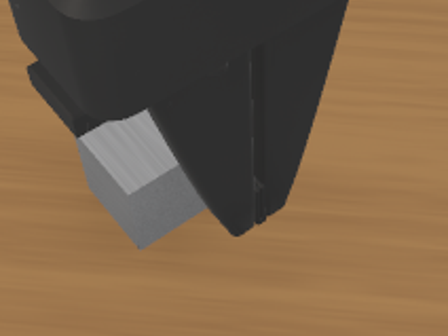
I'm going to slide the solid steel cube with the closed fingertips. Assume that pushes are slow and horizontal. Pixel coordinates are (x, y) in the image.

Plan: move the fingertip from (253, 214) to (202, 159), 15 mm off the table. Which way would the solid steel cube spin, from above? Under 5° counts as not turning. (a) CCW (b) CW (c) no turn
a
